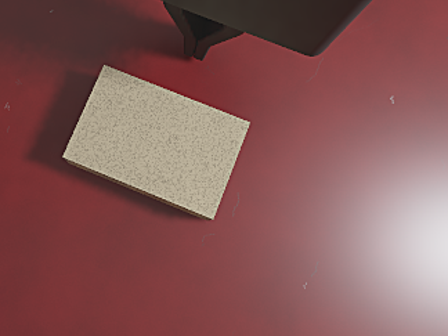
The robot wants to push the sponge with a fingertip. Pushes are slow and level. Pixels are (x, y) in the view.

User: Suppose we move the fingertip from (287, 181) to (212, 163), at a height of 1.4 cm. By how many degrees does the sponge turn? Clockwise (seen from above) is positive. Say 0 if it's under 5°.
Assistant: 0
